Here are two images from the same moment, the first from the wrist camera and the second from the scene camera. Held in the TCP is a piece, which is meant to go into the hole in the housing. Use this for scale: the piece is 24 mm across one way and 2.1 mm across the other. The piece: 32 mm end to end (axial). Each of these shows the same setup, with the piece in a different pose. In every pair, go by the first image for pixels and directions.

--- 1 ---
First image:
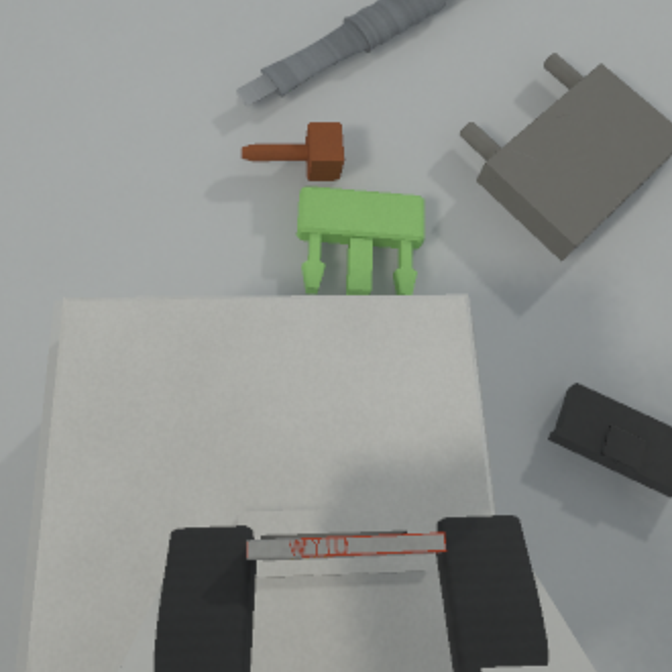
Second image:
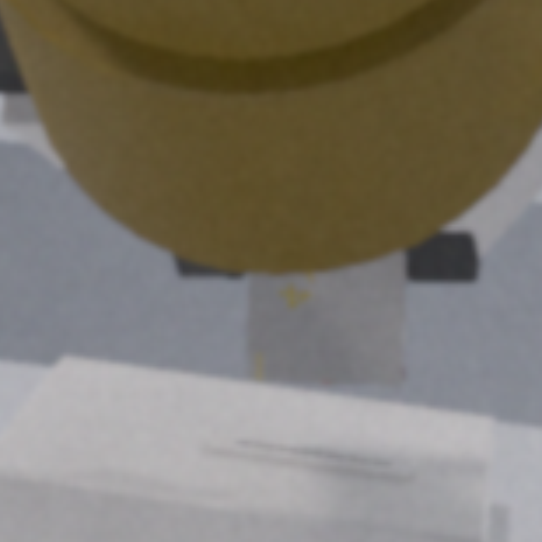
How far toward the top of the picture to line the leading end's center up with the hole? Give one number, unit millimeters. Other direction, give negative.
2.3
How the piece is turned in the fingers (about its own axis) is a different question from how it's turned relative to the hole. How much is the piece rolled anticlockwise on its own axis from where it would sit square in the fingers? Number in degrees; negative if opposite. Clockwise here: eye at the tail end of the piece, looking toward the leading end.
0
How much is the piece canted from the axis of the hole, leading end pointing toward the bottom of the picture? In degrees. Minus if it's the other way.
-3
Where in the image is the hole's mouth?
(334, 541)
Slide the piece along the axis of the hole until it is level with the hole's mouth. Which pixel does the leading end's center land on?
(337, 556)

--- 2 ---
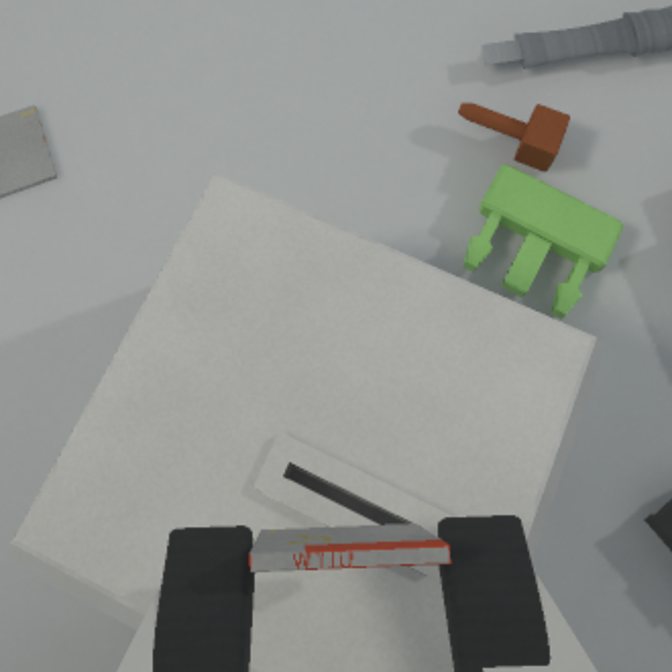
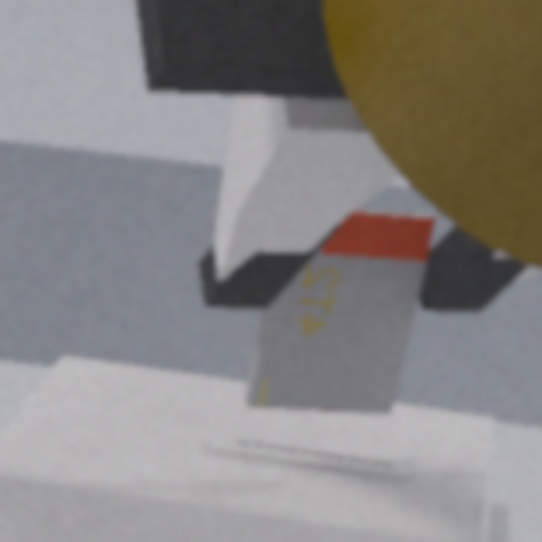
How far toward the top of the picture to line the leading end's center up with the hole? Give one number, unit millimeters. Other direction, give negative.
4.8
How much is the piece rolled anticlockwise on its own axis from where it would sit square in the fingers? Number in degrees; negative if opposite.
0
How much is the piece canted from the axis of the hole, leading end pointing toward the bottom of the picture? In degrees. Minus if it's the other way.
-5
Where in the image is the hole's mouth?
(352, 502)
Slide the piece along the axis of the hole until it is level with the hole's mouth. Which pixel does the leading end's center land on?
(338, 534)

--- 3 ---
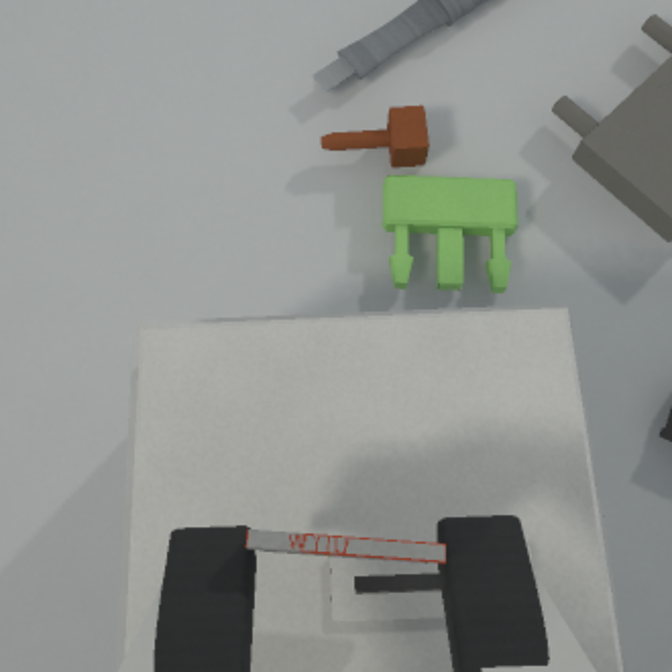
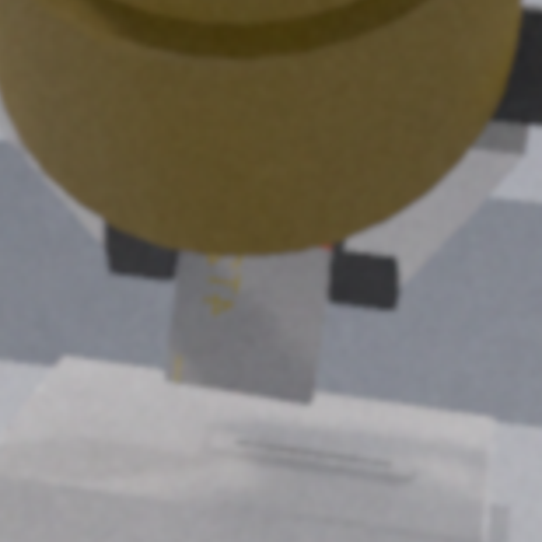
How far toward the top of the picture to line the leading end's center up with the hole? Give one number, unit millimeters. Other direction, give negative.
-4.5
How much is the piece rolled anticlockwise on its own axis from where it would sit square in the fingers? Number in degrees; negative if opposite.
-6
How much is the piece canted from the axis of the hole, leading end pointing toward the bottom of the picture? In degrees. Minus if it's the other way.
0
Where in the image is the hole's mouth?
(432, 582)
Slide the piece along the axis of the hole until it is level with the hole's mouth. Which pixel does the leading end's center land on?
(345, 550)
